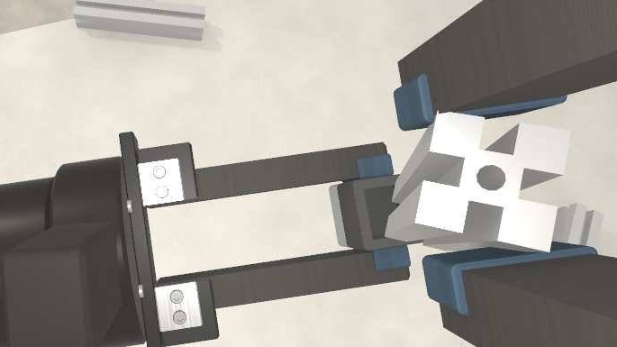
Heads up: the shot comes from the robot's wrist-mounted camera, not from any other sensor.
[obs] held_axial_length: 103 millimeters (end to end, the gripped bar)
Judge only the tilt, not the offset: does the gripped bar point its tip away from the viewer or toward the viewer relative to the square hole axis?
Away
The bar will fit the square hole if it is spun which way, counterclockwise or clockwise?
counterclockwise
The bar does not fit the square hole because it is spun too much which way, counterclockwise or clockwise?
clockwise
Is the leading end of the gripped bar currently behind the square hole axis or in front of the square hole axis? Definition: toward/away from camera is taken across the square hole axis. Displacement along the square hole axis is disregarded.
In front
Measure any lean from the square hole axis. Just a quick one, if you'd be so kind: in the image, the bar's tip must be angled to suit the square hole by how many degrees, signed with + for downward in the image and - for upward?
-4°
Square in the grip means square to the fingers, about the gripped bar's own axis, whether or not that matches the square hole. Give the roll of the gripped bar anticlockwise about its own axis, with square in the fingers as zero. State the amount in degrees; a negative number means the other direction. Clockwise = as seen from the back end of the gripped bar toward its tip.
-20
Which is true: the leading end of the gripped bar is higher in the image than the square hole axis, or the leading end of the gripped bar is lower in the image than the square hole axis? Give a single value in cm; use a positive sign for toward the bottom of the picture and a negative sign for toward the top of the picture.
+0.19
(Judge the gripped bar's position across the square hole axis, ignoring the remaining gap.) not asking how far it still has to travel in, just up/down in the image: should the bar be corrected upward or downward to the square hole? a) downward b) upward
b
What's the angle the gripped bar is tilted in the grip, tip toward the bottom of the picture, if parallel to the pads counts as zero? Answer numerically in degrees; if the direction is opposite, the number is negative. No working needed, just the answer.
+8
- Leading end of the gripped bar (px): (420, 215)
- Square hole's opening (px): (393, 210)
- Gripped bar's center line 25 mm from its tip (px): (429, 210)
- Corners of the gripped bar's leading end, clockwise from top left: (395, 181), (456, 193), (445, 250), (384, 236)
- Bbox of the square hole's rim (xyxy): [363, 181, 422, 240]
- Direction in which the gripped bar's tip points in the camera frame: [0.30, 0.16, 0.94]
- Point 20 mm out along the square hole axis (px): (416, 210)
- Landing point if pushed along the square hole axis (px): (388, 215)
